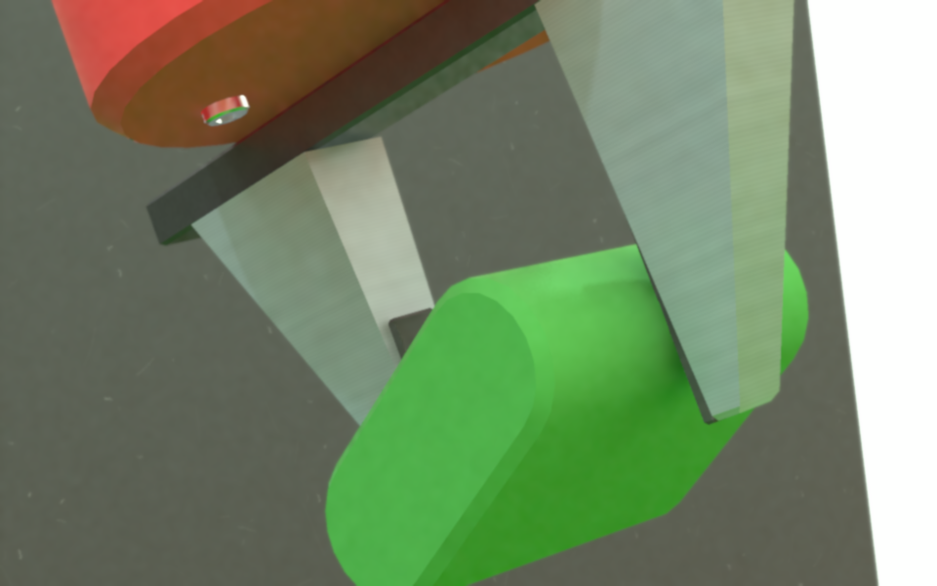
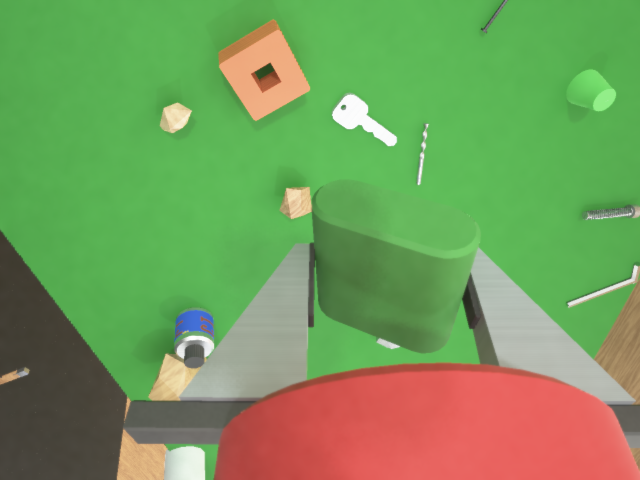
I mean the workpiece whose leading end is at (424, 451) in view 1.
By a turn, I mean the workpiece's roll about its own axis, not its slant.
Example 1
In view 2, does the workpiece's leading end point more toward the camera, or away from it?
Away
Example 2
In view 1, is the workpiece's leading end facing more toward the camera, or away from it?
Toward
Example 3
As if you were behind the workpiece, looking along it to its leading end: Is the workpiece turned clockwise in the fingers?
Yes
